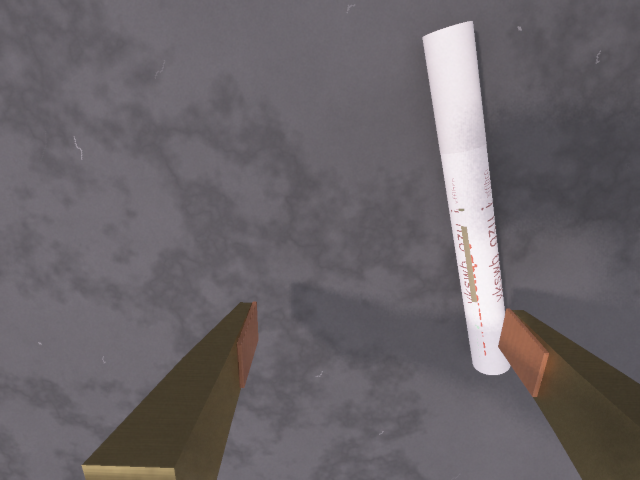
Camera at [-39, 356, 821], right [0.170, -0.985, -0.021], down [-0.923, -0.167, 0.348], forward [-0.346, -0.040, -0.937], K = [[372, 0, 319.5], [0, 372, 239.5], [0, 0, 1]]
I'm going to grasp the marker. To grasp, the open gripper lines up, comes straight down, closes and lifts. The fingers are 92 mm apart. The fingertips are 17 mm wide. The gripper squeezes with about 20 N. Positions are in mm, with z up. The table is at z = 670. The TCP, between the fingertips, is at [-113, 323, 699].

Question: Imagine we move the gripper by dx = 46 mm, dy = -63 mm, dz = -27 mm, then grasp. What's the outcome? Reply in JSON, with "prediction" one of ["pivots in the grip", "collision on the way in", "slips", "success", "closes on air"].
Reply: {"prediction": "success"}

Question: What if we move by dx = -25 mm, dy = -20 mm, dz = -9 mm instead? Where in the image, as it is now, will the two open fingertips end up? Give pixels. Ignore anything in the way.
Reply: [301, 366] and [517, 373]

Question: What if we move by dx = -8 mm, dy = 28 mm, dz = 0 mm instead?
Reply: [182, 326] and [422, 333]

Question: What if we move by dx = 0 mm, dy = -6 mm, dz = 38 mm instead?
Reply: [254, 398] and [580, 408]

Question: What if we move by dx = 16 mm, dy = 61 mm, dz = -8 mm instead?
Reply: [105, 247] and [348, 253]

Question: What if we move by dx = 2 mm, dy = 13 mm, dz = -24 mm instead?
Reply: [238, 283] and [450, 288]
